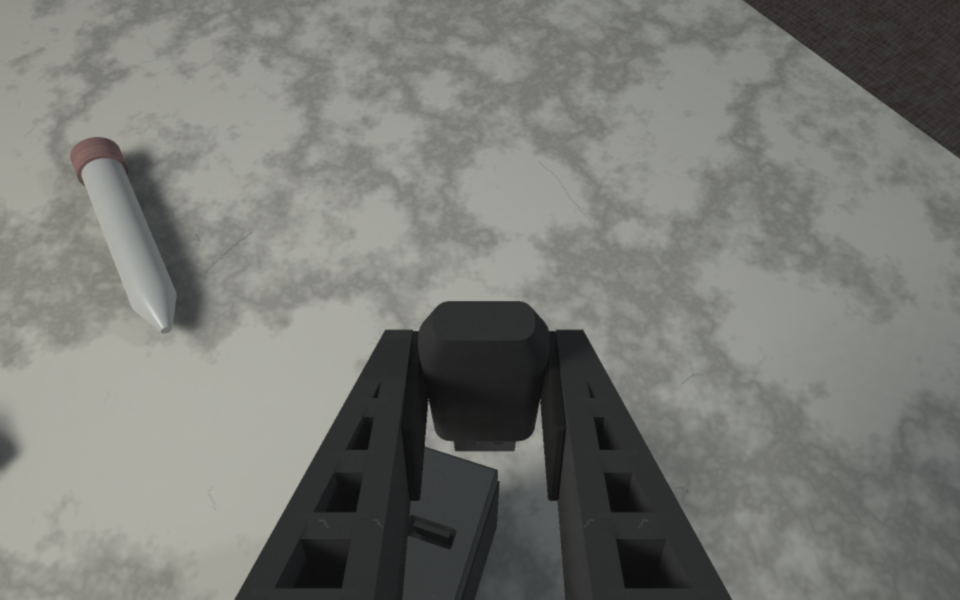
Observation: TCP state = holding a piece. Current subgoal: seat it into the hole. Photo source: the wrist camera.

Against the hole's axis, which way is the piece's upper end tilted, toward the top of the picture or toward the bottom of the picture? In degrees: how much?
0°

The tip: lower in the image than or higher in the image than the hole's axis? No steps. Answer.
Higher

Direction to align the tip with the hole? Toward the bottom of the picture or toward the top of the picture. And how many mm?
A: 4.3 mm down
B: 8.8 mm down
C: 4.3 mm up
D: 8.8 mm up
B

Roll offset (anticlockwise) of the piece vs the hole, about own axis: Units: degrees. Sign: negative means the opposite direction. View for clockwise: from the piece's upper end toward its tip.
18

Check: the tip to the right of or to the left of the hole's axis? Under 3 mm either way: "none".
Right

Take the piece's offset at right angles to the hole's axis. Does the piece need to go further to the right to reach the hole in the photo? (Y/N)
N
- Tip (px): (484, 440)
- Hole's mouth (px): (430, 531)
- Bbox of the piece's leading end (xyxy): [454, 429, 515, 451]
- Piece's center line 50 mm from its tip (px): (483, 331)
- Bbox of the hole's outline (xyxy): [403, 513, 457, 550]
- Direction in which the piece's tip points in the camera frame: [0.00, 0.47, 0.88]
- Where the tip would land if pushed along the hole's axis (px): (485, 496)
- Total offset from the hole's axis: 16.5 mm
